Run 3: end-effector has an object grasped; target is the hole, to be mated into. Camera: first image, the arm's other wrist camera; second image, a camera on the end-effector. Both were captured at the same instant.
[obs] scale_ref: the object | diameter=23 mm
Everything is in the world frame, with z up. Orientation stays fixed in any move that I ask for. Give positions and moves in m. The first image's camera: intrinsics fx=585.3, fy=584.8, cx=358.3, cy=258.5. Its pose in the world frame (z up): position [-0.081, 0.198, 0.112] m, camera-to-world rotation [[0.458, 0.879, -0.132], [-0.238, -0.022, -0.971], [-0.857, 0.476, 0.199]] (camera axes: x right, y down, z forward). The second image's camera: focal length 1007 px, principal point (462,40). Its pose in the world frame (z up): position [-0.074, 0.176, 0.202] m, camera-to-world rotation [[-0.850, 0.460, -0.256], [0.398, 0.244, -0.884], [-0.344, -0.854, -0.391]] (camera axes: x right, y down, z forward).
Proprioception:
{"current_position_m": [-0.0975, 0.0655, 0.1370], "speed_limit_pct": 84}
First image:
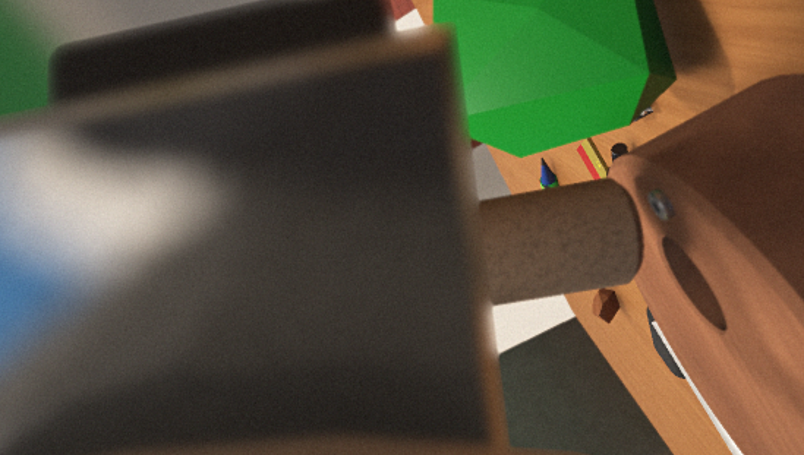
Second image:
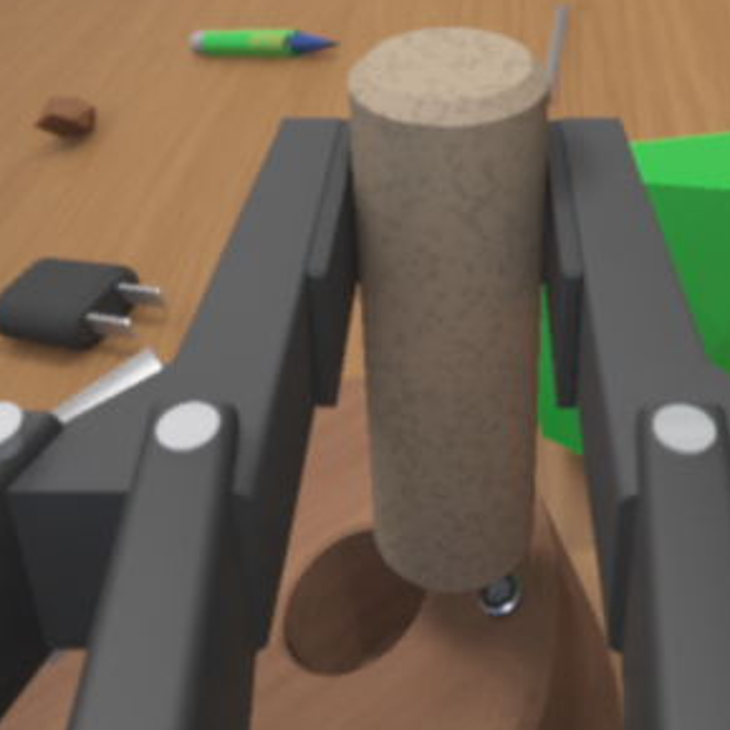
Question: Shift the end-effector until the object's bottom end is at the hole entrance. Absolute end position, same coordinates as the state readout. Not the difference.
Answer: [-0.0803, 0.0578, 0.1297]
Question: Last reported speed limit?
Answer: 84%
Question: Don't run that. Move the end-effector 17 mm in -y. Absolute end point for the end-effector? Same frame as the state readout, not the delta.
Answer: [-0.0975, 0.0485, 0.1370]
